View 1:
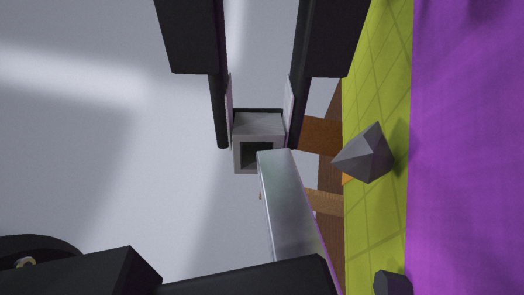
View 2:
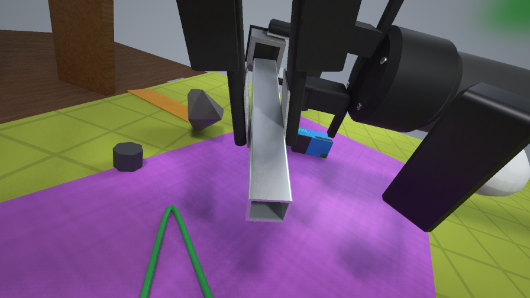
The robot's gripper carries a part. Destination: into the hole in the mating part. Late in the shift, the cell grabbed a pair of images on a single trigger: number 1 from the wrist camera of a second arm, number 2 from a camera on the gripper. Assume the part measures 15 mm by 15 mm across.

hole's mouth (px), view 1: x=258, y=156
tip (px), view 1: x=273, y=162
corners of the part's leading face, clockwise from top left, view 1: x=255, y=151, x=290, y=147, x=289, y=172, x=258, y=176
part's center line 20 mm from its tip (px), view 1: x=281, y=196
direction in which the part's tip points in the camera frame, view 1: [-0.12, -0.60, 0.79]
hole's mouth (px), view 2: x=265, y=57
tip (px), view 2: x=263, y=69
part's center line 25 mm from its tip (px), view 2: x=264, y=88
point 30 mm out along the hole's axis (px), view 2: x=267, y=74
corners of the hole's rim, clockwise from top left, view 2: x=255, y=42, x=280, y=47, x=274, y=71, x=251, y=66
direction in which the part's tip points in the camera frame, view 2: [-0.02, -0.71, 0.71]
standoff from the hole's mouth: 5 mm
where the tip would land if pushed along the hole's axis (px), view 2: x=263, y=67
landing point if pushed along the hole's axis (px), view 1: x=272, y=156
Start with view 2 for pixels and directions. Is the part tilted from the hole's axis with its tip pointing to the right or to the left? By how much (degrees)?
2° right
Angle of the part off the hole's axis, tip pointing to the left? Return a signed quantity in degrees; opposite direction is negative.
-2
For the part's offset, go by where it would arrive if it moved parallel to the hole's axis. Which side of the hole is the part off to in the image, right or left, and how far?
Left, 2 mm
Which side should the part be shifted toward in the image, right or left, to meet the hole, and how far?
Right, 2 mm
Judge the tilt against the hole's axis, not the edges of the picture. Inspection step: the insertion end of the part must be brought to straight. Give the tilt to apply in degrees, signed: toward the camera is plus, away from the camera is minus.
-5°
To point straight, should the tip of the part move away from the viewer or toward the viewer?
away
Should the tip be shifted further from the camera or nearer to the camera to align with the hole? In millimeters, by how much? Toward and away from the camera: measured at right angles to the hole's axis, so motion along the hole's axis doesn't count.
7 mm nearer
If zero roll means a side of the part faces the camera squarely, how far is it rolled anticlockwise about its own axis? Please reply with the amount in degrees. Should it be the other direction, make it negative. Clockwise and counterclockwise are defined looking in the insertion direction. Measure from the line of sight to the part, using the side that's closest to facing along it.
-8
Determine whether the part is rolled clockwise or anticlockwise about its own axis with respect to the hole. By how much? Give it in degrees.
5° anticlockwise
